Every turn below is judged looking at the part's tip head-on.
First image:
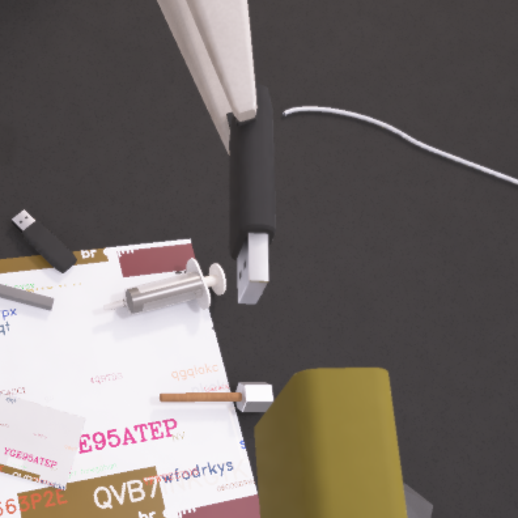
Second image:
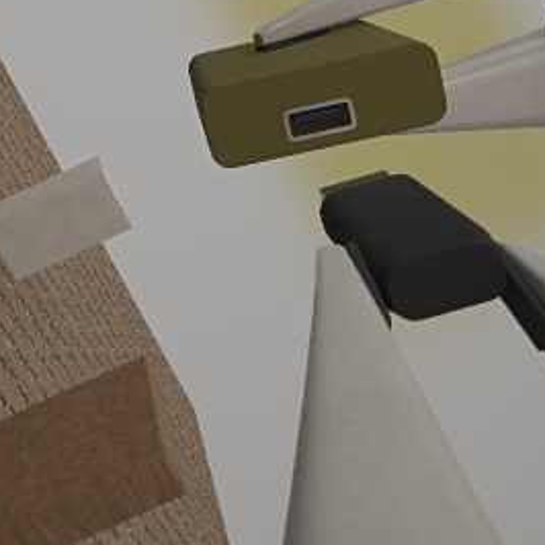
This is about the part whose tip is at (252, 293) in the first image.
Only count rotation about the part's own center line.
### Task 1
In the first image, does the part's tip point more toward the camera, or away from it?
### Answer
toward
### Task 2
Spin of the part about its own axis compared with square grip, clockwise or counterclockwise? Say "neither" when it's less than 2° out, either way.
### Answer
clockwise
